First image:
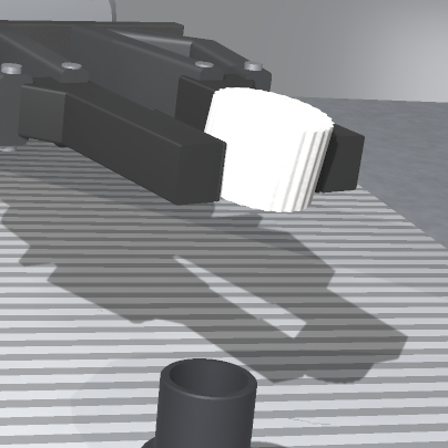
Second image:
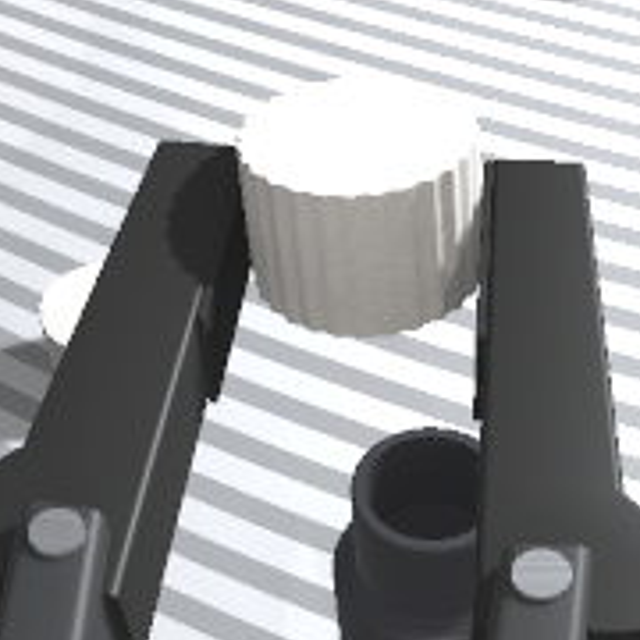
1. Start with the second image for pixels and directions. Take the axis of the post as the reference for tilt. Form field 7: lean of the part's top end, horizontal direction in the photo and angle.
Left, 3°
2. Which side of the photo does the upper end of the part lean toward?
The left.
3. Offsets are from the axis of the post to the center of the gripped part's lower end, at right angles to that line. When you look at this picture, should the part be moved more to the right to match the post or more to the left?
right
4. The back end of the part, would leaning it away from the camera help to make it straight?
No
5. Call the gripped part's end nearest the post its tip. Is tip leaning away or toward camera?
toward
